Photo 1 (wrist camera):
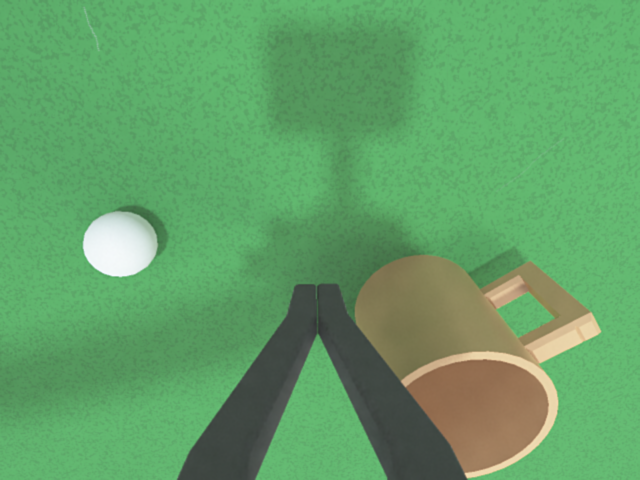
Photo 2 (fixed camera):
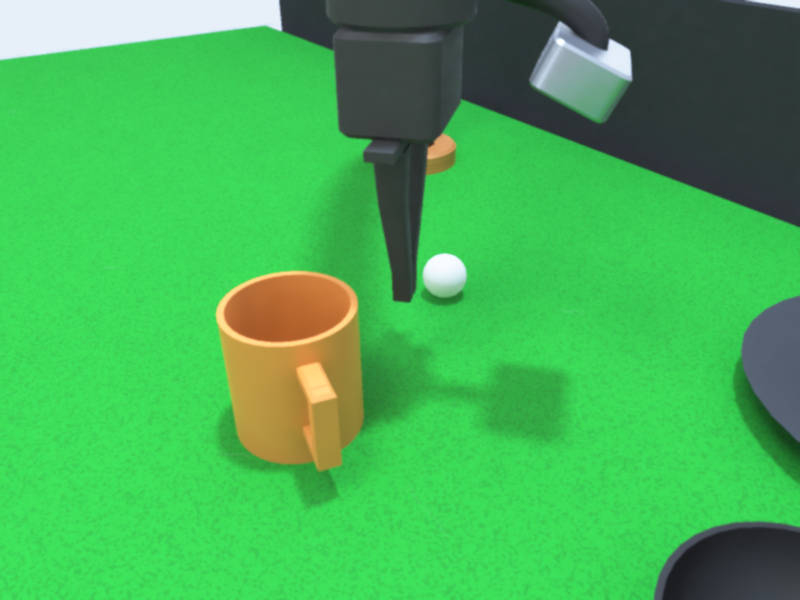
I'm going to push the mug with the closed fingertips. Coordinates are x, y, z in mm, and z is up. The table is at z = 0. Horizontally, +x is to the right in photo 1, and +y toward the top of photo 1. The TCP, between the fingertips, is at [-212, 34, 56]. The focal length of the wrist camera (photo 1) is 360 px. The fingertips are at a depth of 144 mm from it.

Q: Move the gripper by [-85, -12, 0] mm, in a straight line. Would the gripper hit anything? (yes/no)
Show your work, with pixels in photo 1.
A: Path of the gripper's tip: [316, 295] to [109, 322]
Height above the table: 56 mm to 56 mm
Nothing is in the way.
Answer: no
